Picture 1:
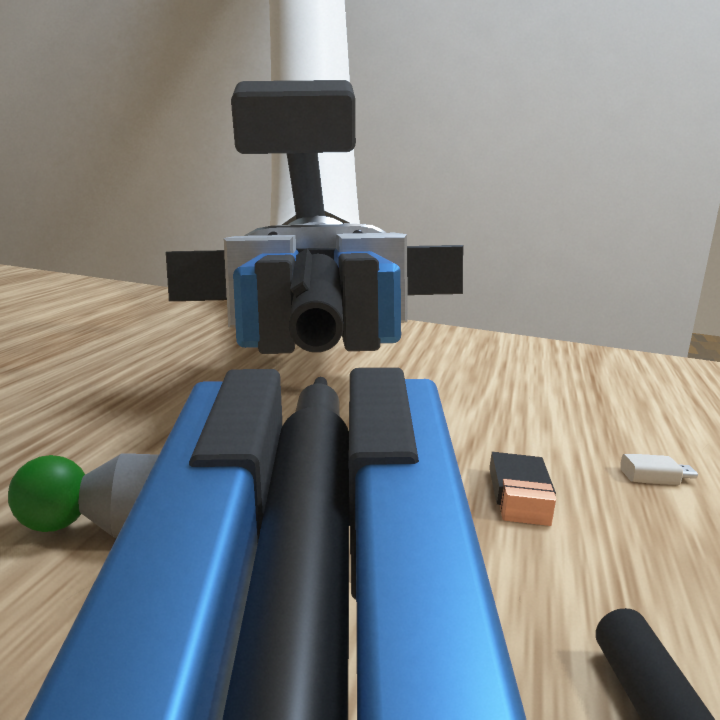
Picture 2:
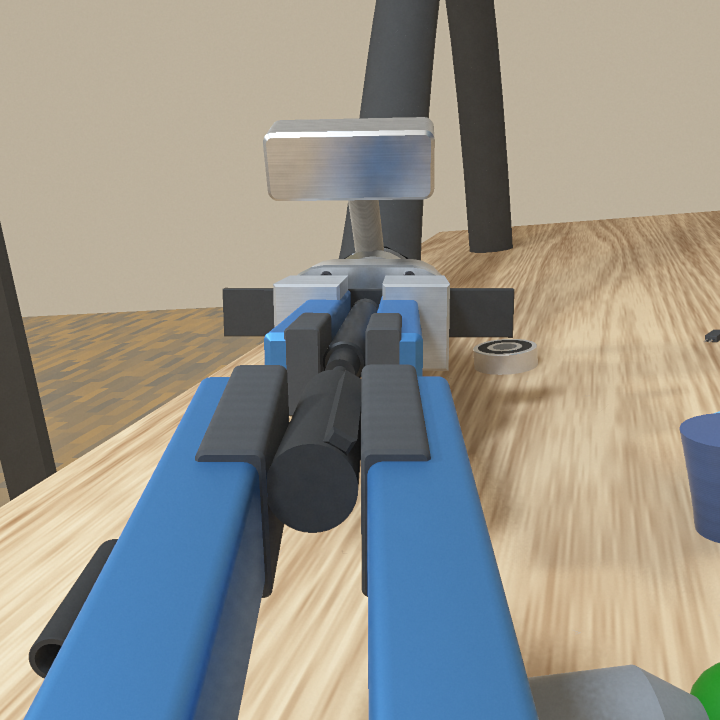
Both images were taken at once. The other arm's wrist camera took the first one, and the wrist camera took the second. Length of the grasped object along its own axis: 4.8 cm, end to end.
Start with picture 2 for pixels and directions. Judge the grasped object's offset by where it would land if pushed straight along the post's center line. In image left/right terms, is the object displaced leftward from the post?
No
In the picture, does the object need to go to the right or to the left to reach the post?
It needs to go to the left.
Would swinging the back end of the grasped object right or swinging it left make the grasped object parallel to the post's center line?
Left
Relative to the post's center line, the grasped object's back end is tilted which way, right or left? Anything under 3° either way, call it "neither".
neither
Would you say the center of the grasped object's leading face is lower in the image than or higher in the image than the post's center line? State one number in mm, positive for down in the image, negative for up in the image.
-2.3
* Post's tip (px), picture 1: (320, 382)
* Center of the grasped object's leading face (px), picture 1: (316, 327)
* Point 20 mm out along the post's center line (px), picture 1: (324, 347)
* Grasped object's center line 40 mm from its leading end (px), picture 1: (318, 281)
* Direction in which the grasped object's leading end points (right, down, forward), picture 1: [0.05, 0.35, -0.94]
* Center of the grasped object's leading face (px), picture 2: (334, 400)
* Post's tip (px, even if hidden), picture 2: (336, 382)
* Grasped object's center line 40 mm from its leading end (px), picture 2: (316, 469)
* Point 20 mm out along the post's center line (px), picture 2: (327, 403)
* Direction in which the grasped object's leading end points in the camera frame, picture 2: [0.02, -0.19, 0.98]
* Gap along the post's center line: 26.6 mm
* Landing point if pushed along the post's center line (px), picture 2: (344, 372)
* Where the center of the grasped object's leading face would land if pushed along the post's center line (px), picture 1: (309, 371)
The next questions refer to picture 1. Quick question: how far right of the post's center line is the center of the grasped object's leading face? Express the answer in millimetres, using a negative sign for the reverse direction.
-2.3
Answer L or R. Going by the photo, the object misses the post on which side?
L
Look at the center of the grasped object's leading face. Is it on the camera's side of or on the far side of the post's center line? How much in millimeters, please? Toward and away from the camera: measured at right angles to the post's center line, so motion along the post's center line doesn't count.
Camera's side, 2.0 mm
